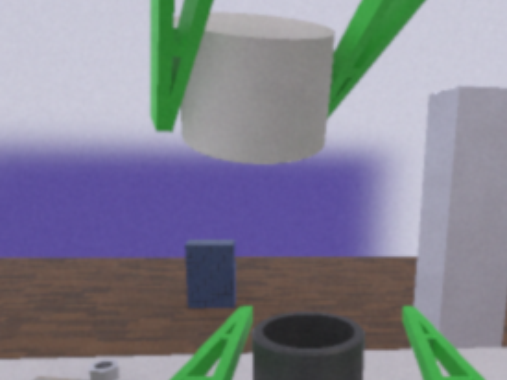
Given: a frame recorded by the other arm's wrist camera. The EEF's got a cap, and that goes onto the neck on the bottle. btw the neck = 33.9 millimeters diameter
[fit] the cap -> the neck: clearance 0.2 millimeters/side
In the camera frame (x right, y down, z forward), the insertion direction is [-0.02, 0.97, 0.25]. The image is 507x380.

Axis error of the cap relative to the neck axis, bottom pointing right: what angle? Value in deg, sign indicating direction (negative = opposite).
-2
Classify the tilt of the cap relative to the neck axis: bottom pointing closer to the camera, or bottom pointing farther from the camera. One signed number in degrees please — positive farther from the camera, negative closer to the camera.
+19
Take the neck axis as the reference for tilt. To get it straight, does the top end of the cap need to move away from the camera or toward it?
Away
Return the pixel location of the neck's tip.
(308, 329)
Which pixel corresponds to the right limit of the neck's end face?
(362, 329)
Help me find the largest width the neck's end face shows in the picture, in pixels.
108 px
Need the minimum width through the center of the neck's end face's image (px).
41 px
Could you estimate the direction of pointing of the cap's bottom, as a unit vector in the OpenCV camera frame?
[-0.09, 0.84, 0.54]
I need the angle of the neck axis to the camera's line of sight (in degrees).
68 degrees
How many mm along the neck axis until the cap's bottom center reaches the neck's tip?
55 mm
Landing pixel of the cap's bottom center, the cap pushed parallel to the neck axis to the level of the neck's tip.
(257, 326)
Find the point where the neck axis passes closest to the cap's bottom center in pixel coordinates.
(311, 139)
